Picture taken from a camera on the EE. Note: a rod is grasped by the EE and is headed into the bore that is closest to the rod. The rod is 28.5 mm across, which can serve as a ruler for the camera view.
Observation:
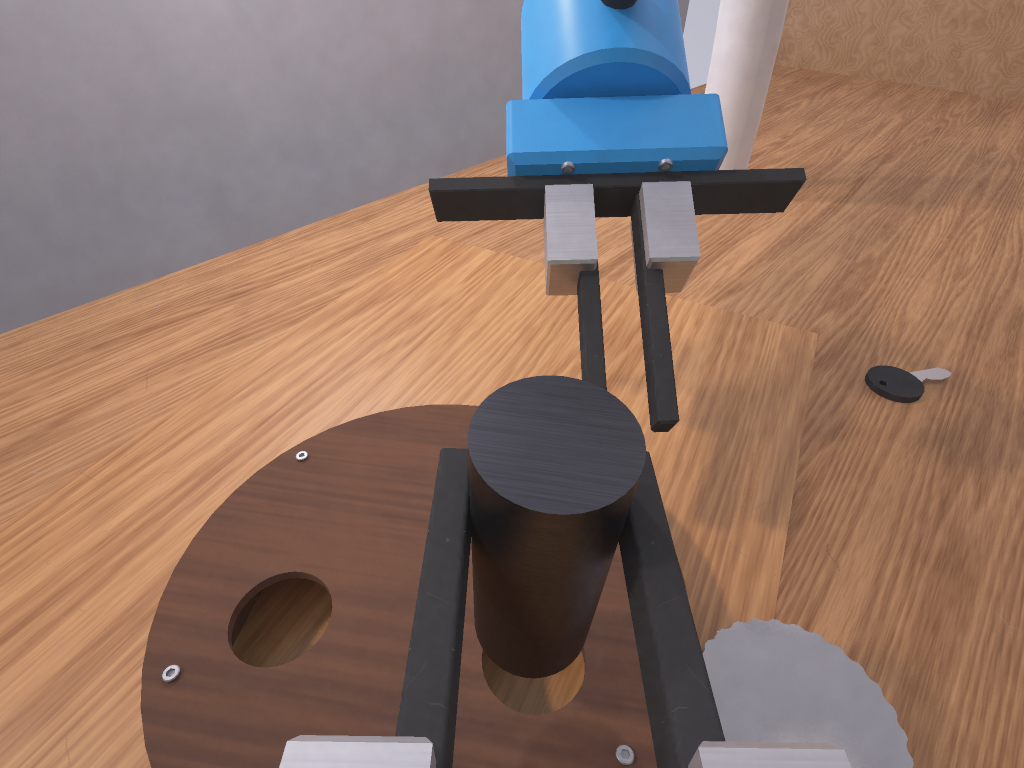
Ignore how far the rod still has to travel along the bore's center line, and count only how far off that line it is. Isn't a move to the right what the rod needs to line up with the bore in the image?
Yes
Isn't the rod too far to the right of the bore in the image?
No
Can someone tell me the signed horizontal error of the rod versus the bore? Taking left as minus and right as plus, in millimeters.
-2 mm
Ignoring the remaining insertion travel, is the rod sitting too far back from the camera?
No.
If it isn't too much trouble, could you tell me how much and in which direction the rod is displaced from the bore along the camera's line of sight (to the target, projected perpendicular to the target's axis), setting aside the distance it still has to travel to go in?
2 mm toward the camera
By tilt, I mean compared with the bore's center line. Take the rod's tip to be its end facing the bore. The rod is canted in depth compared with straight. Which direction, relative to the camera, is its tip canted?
Away from the camera
